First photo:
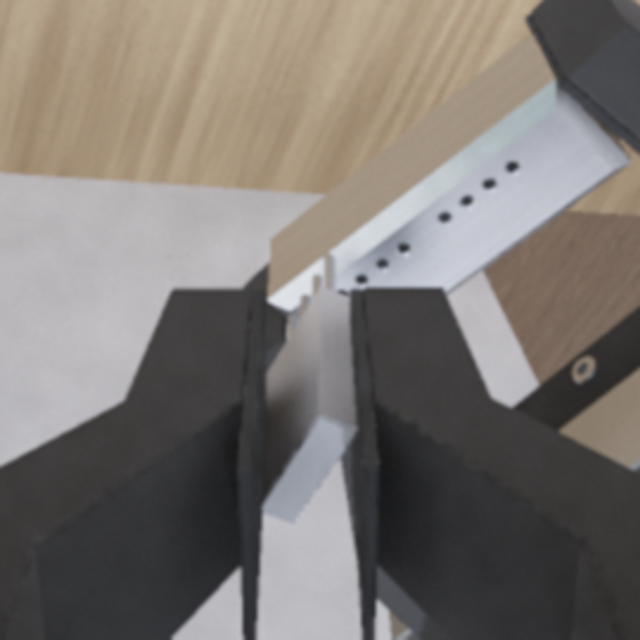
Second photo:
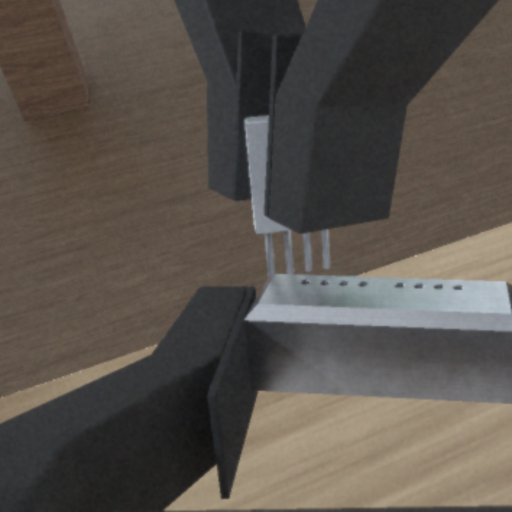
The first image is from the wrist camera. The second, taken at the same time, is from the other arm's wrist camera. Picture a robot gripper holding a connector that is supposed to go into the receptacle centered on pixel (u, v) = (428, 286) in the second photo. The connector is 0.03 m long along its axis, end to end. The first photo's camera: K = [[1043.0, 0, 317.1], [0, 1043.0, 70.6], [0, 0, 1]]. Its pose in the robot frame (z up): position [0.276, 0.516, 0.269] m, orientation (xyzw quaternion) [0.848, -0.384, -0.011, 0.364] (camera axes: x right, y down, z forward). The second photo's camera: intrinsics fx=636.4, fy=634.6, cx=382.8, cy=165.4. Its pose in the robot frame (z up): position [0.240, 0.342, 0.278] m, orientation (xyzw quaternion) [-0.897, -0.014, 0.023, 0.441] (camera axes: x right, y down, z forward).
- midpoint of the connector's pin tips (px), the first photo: x=311, y=288
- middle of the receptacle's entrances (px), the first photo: x=478, y=193
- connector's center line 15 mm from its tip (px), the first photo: x=308, y=370
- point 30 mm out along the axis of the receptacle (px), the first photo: x=525, y=362
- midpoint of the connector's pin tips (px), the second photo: x=299, y=271
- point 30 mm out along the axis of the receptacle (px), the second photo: x=430, y=123
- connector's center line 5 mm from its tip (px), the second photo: x=297, y=246
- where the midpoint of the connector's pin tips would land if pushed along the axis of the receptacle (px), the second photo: x=299, y=272
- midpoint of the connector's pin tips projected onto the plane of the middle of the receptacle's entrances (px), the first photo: x=311, y=287
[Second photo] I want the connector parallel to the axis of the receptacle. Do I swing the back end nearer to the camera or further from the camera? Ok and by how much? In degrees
1° nearer
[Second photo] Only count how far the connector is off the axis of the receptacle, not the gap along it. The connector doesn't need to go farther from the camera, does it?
No, it doesn't.
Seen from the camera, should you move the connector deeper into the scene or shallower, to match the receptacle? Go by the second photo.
Shallower
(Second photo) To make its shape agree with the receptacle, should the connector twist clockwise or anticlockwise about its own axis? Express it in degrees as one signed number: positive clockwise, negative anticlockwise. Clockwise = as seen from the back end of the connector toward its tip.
21
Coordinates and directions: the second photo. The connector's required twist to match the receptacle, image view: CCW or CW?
CW
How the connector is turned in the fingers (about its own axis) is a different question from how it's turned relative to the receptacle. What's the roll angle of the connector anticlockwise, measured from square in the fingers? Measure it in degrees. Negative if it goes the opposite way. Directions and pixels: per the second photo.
-26
